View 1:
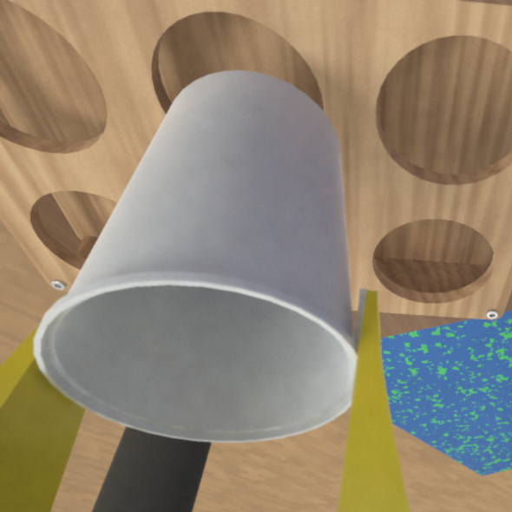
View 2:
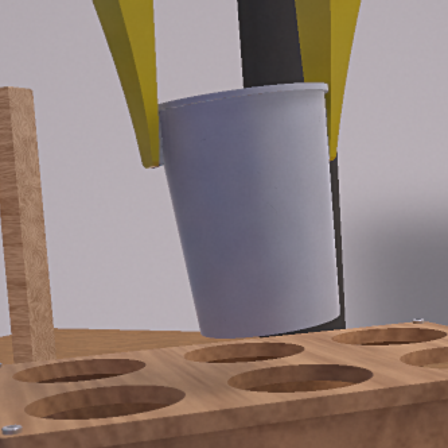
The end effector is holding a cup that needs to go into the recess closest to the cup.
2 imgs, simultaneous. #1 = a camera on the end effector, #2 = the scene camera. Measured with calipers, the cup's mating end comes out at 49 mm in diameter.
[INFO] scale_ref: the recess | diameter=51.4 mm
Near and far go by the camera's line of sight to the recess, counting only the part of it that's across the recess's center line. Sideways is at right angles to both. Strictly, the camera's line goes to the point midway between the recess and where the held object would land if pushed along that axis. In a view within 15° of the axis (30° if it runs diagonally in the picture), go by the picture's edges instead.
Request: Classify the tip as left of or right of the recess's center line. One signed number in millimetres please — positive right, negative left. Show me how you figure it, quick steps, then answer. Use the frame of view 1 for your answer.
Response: Tip at (256, 152), recess at (240, 100)
Gap along the axis ≈ 19.6 mm
Pushed straight in, it lands at (269, 115)
Its miss has a component of 33.1 px right
Scale that way ≈ 3.5 px/mm
Offset = 33.1 / 3.5 = 9.5 mm
Answer: +9.5
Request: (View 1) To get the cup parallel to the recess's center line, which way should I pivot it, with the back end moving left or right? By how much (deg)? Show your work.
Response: Tip at (256, 152)
50 mm back along its center line: (231, 280)
If it were straight, that would be at (211, 280)
The difference has a component of 18.4 px right
At about 4.56 px/mm, that's 18.4 / 4.56 = 4.0 mm
Its back end leans asin(4.0 / 50) = 5° that way, so its tip points left
Answer: Left, 5 deg
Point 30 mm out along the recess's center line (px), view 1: (214, 159)
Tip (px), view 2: (270, 322)
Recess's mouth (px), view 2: (300, 377)
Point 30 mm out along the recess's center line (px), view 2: (295, 291)
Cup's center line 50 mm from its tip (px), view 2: (249, 178)
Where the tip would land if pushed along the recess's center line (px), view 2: (273, 378)
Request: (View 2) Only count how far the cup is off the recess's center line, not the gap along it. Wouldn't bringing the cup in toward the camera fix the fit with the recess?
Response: Yes
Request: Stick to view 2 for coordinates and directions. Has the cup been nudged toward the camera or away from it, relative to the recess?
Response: Away from it
